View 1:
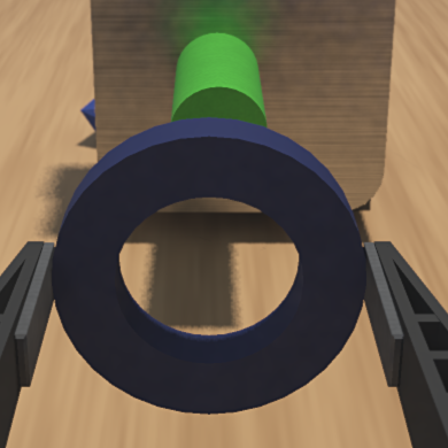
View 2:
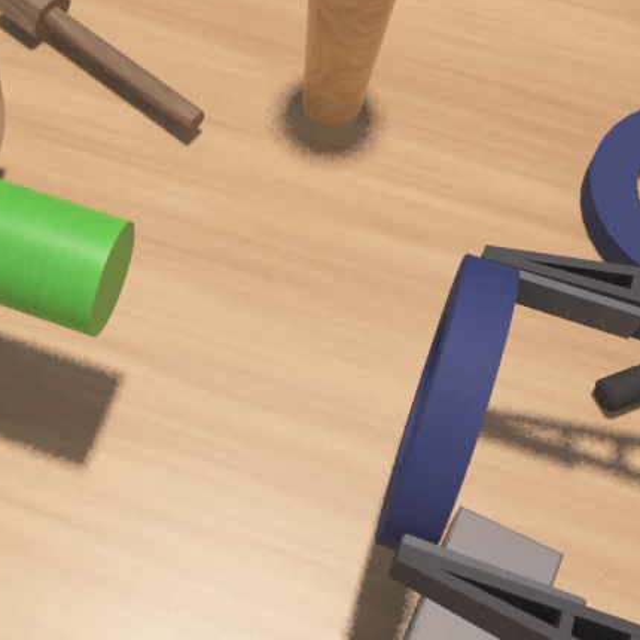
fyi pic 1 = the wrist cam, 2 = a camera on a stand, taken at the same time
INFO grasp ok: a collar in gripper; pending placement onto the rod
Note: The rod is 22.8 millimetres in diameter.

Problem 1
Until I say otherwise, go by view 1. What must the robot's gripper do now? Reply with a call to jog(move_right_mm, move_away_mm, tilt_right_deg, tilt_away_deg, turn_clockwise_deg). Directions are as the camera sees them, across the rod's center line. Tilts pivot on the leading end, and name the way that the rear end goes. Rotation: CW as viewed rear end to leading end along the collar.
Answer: jog(2.3, -1.1, 0, 0, 0)
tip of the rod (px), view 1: (218, 133)
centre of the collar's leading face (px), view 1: (209, 257)
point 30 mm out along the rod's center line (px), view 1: (220, 185)
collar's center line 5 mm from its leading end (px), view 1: (209, 271)
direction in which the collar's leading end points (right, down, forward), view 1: [0.00, -0.36, 0.93]
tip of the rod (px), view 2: (113, 279)
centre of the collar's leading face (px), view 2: (419, 396)
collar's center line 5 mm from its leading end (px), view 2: (447, 406)
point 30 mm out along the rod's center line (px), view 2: (266, 330)
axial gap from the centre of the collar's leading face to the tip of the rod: 59 mm
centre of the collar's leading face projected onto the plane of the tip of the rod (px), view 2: (108, 292)
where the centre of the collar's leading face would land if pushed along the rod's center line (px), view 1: (209, 137)
